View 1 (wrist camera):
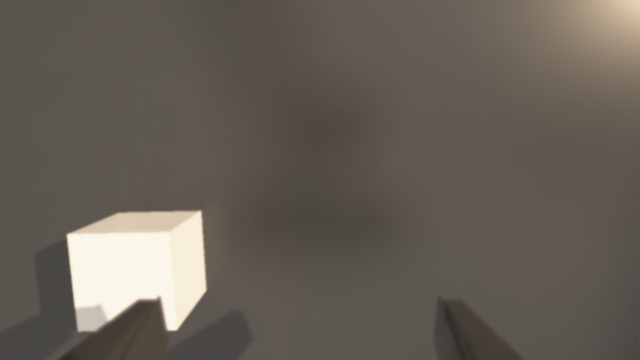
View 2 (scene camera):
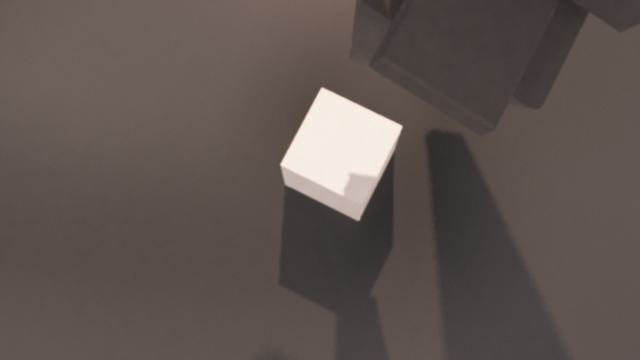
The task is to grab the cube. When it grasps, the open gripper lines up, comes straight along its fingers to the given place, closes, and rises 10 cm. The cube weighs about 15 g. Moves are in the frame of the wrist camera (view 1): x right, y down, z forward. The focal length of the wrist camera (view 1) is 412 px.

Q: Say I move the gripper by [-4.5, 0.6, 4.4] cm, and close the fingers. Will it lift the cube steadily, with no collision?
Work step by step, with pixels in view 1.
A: Open fingertips: [73, 288] and [246, 288]
Their height above the table: 0.5 cm
Way in: clear.
The fingers overlap it by 2.1 cm from their tips.
Width at the pads: 2.5 cm
Once gripped, the pads press on it head-on.
Weight: about 15 g
Center of mass: [145, 265]
The pads can hold that.
Answer: Yes.

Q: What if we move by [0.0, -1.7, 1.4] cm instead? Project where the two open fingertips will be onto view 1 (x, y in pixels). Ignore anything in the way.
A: [188, 223] and [418, 223]
